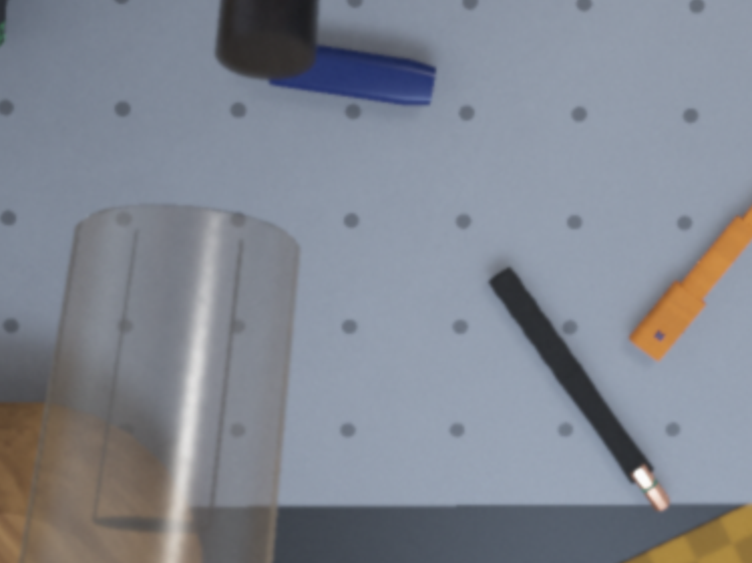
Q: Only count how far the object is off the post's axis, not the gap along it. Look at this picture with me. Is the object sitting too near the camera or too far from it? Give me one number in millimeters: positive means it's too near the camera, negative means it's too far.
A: -9.8 mm
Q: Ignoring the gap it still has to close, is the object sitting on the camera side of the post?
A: No
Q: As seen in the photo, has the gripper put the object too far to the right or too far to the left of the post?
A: It has put it too far to the left.
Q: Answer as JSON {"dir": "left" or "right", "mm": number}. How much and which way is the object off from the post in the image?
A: {"dir": "left", "mm": 4.5}
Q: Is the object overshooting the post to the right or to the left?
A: left
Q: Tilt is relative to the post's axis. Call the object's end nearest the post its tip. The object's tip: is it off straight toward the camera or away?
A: Toward, by 5°.
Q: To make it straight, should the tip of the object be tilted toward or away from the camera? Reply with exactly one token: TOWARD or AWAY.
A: AWAY
